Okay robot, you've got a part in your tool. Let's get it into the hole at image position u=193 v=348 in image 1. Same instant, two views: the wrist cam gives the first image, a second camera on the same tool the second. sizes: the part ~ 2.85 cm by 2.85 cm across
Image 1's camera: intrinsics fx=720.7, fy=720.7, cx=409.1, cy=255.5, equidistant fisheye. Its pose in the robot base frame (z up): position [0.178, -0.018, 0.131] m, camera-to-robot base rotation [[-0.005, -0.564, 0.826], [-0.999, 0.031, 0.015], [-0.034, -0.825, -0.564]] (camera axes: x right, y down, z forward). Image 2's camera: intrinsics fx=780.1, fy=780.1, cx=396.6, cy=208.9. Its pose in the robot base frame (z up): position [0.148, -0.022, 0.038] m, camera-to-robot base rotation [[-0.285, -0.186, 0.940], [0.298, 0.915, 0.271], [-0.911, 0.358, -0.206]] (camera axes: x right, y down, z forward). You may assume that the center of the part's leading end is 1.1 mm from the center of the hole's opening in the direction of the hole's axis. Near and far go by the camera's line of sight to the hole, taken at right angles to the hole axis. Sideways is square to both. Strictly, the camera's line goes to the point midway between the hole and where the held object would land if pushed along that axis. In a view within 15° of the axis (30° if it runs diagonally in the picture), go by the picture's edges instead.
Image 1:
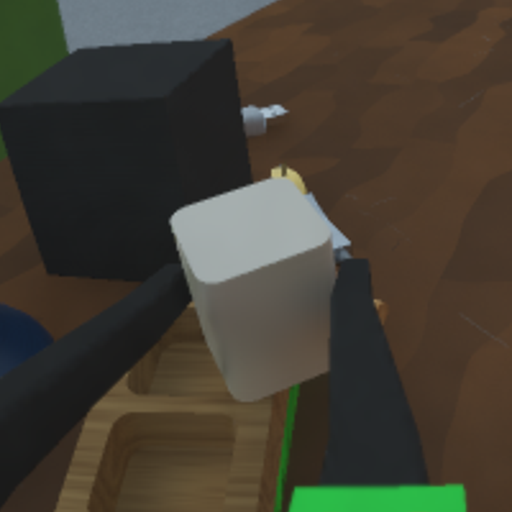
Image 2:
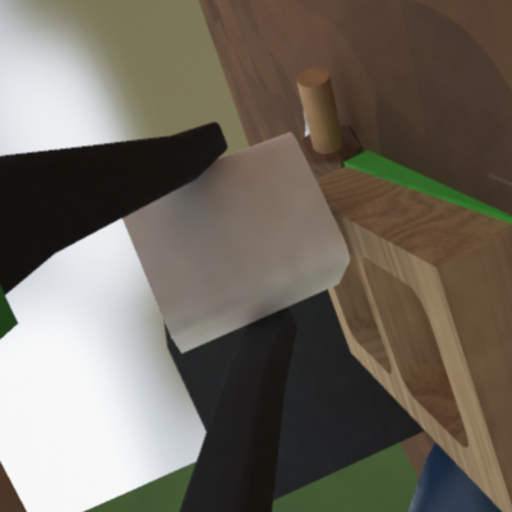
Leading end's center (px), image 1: x=273, y=344
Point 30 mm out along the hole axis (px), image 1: x=162, y=252
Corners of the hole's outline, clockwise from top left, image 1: x=152, y=307, x=261, y=305, x=243, y=396, x=121, y=395
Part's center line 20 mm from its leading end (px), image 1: x=258, y=280
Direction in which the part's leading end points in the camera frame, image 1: [0.03, 0.77, 0.63]
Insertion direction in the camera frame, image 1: [0.03, 0.77, 0.63]
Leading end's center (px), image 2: x=314, y=211
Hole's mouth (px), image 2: x=350, y=296
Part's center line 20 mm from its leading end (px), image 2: x=223, y=249
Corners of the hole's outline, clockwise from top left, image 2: x=309, y=220, x=349, y=247, x=396, y=381, x=350, y=336
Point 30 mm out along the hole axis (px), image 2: x=217, y=356
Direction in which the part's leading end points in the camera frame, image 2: [0.88, -0.37, 0.28]
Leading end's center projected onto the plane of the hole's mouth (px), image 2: x=319, y=209
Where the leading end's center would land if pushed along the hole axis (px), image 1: x=274, y=347

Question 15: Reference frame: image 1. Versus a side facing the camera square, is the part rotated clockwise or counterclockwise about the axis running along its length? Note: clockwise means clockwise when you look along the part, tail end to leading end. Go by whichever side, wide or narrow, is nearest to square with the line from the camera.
Counterclockwise

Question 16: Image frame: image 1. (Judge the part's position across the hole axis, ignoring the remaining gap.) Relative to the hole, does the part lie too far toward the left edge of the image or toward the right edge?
It lies too far toward the right edge.

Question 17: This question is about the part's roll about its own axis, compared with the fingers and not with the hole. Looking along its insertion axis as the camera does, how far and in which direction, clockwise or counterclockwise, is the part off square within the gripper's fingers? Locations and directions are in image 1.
It's 29° counterclockwise off square in the fingers.

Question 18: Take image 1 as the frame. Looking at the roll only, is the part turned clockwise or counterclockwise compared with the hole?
Counterclockwise

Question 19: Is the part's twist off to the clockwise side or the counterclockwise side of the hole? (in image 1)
counterclockwise

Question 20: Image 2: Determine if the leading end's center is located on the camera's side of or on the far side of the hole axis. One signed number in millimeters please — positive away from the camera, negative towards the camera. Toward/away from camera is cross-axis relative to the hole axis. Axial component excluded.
-6

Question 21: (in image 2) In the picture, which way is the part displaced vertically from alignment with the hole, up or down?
Up
